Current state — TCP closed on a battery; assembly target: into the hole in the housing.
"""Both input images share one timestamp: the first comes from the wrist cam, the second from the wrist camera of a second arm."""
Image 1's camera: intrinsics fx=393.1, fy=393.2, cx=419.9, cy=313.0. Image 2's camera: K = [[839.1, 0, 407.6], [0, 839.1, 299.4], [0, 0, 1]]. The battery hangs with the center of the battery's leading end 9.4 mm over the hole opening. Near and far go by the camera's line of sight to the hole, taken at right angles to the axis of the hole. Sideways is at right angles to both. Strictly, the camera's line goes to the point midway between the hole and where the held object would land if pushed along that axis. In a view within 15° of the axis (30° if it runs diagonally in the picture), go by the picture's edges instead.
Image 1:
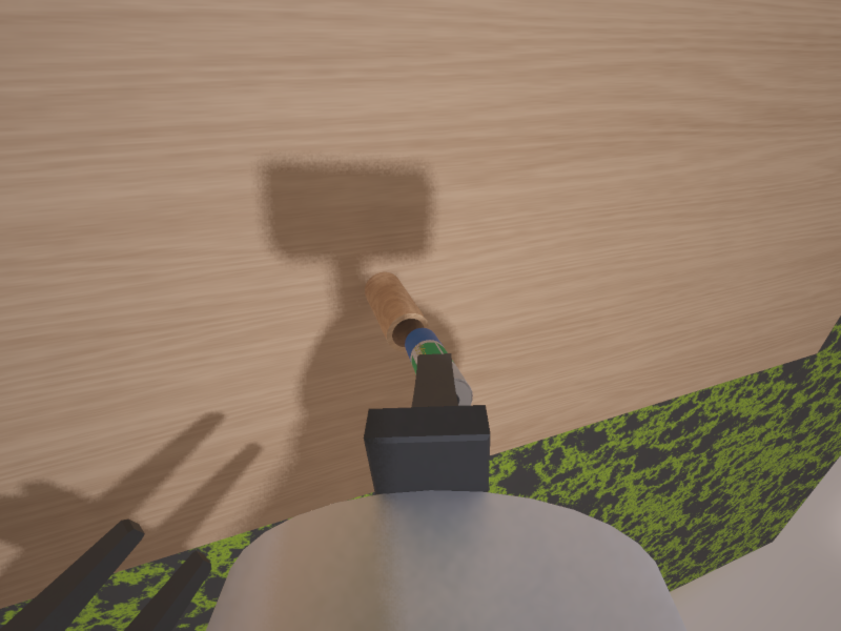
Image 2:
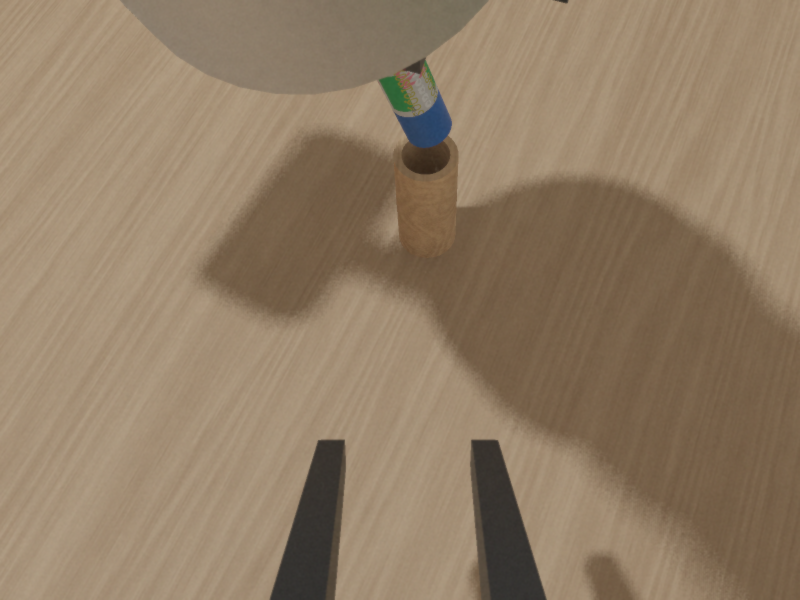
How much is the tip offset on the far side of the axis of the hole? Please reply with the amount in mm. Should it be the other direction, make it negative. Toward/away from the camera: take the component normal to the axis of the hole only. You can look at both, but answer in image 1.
1
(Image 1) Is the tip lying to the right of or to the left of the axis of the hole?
right
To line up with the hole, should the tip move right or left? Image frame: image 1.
left
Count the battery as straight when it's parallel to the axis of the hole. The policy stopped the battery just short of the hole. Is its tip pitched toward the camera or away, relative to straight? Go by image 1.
Its tip is pitched away from the camera.
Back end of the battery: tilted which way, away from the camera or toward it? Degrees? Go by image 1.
Toward the camera, 16°
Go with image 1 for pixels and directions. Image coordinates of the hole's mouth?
[408, 333]
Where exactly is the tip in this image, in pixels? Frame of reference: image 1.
[421, 343]
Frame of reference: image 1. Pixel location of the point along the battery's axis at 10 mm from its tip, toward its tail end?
[425, 351]
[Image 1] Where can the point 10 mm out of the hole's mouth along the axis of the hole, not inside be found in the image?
[415, 345]
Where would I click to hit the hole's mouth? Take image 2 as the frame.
[425, 154]
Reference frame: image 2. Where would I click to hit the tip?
[429, 128]
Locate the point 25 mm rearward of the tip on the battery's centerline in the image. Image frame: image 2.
[403, 74]
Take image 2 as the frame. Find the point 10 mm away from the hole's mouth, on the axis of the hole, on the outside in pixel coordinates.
[425, 134]
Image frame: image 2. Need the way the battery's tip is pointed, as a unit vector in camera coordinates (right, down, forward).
[0.30, 0.41, 0.86]
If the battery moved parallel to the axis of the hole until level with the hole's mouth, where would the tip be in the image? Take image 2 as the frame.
[429, 148]
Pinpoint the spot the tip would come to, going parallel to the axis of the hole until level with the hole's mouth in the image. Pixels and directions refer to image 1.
[414, 332]
